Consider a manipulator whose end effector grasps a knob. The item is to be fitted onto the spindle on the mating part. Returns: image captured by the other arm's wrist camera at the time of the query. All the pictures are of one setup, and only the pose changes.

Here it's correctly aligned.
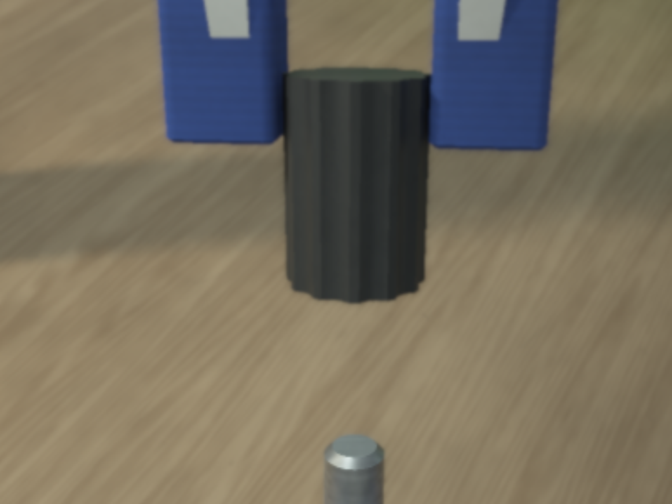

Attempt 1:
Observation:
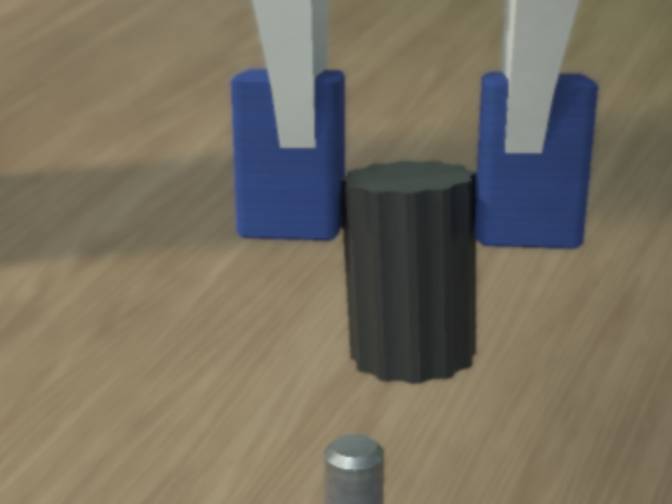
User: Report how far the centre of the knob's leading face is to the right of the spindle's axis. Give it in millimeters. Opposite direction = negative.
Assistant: 7
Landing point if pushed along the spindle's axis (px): [411, 422]

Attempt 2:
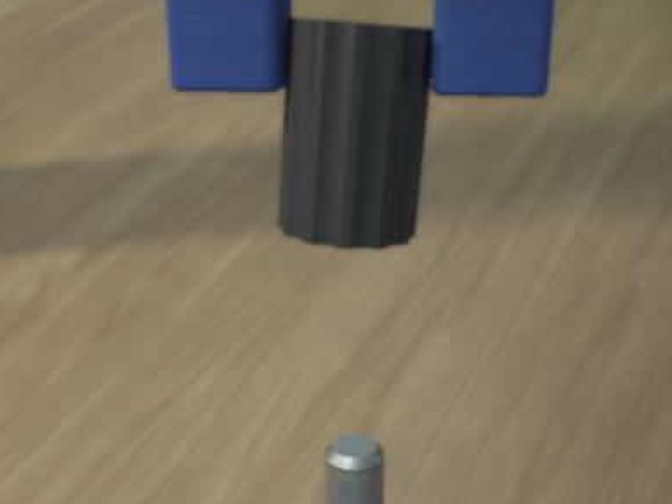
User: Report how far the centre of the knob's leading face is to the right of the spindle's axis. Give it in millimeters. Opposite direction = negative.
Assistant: -1
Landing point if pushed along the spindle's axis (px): [346, 435]

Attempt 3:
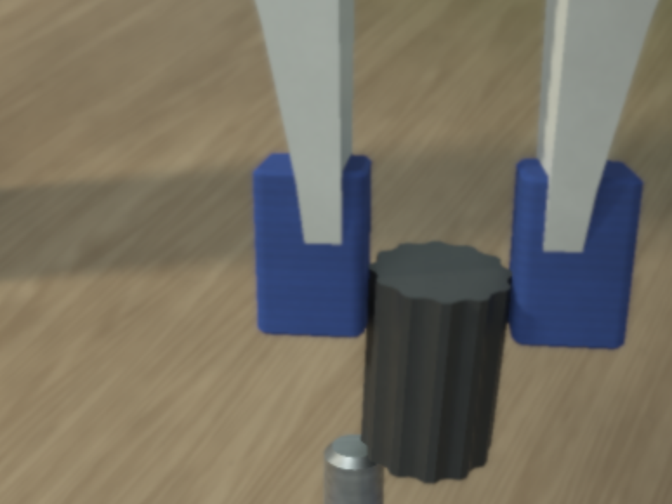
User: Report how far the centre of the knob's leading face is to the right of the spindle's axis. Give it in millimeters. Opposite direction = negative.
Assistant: 8
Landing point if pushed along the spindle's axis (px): [425, 448]

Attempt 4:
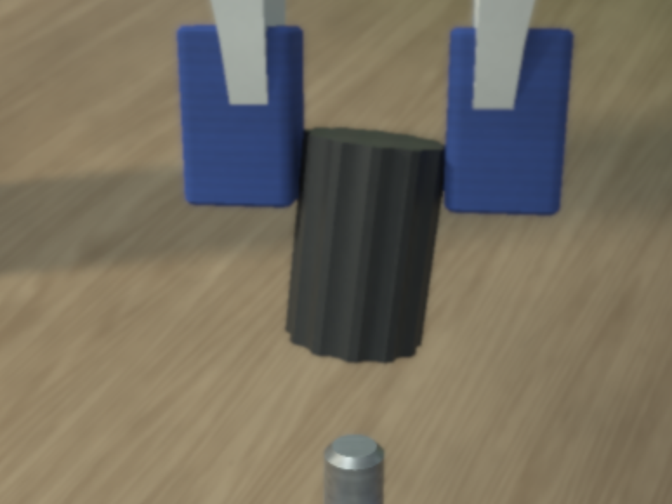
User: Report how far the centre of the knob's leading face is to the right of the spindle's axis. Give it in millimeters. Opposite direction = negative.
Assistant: 0
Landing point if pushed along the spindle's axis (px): [352, 451]

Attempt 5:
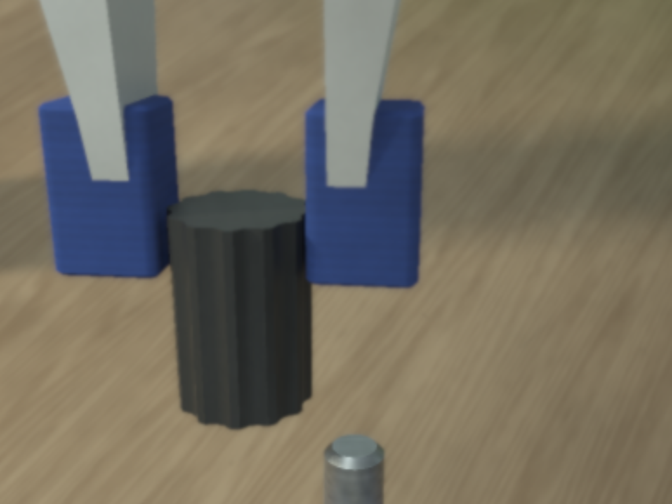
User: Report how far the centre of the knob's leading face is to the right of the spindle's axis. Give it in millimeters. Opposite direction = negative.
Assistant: -12
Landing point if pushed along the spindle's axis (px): [248, 448]

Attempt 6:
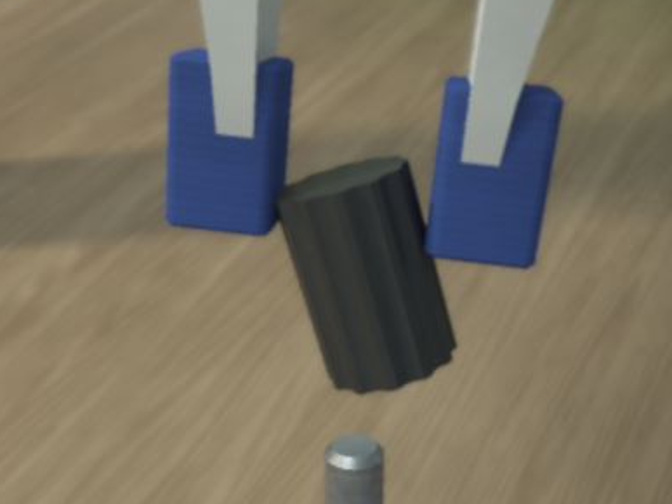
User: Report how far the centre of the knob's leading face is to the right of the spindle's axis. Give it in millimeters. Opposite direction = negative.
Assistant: 4
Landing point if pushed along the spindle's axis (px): [390, 442]

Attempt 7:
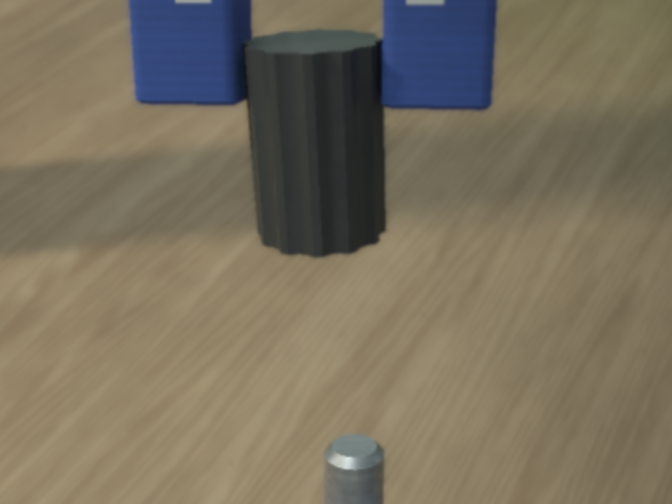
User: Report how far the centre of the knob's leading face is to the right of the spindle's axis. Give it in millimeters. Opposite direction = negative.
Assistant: -4
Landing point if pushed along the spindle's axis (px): [323, 411]
